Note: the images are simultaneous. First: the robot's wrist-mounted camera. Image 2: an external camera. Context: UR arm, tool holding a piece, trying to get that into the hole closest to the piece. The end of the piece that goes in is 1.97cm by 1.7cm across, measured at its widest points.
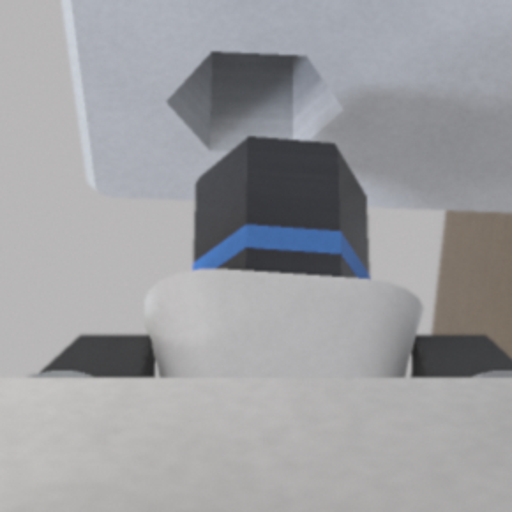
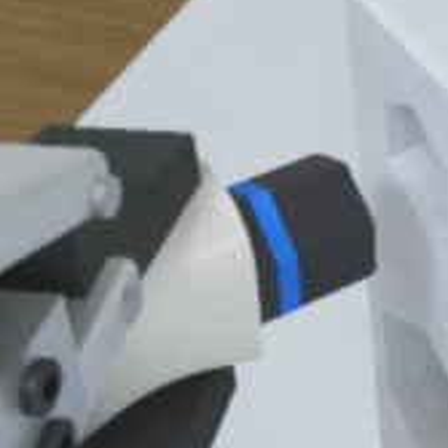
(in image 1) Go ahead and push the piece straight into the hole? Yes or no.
No. Turn the piece 4 degrees counterclockwise, as seen from its rear end. Shift the piece 3 mm left. Then push it straight in.
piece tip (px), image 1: [282, 182]
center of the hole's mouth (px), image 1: [255, 105]
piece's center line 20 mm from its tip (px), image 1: [282, 339]
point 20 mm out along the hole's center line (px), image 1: [253, 252]
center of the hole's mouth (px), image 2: [415, 163]
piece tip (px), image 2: [349, 211]
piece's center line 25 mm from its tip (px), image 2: [176, 283]
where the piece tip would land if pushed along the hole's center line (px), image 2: [418, 182]
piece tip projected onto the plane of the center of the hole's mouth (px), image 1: [281, 103]
